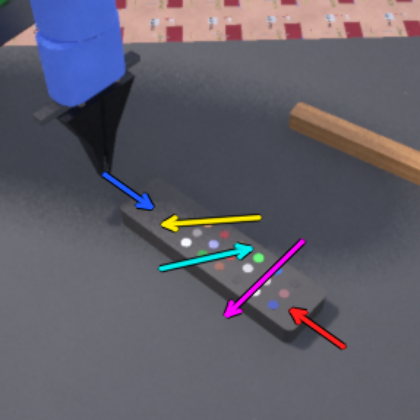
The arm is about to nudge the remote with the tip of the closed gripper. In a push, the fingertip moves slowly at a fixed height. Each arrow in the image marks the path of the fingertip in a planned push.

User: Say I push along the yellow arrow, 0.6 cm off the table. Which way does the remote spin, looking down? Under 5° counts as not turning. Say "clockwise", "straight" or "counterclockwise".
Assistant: counterclockwise
